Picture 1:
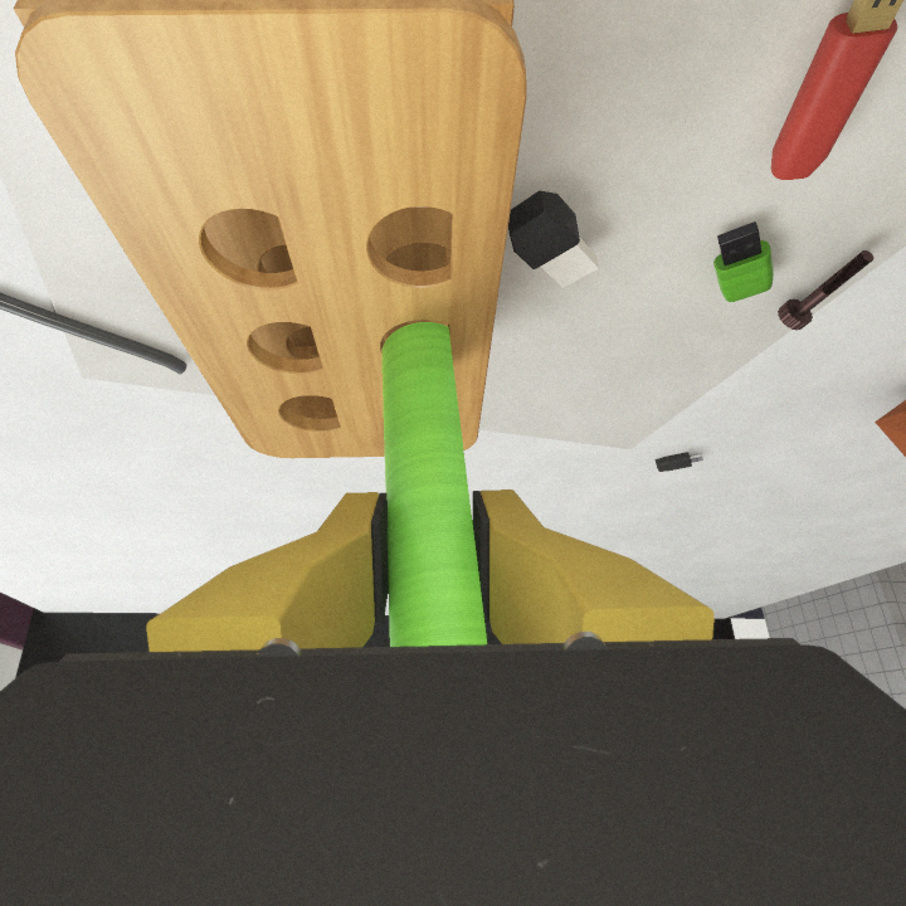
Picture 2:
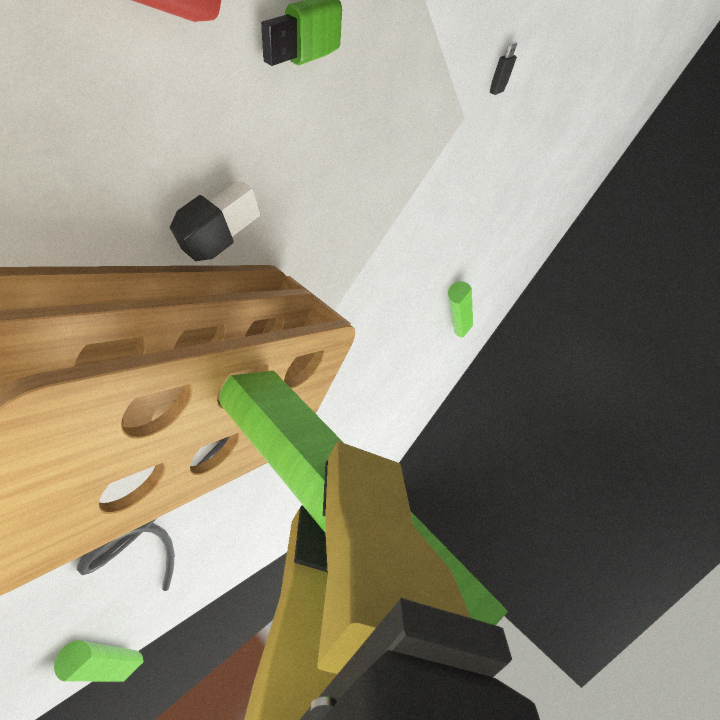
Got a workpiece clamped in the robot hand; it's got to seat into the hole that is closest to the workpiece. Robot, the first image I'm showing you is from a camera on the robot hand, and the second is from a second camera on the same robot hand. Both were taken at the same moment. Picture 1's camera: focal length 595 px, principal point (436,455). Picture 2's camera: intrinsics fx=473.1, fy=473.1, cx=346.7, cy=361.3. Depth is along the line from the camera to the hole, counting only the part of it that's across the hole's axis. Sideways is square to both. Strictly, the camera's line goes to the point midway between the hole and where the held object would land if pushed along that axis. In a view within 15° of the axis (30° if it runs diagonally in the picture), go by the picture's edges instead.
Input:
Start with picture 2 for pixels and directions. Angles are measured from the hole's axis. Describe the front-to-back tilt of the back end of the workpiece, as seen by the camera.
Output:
Leaning toward the camera

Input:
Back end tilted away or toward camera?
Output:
toward
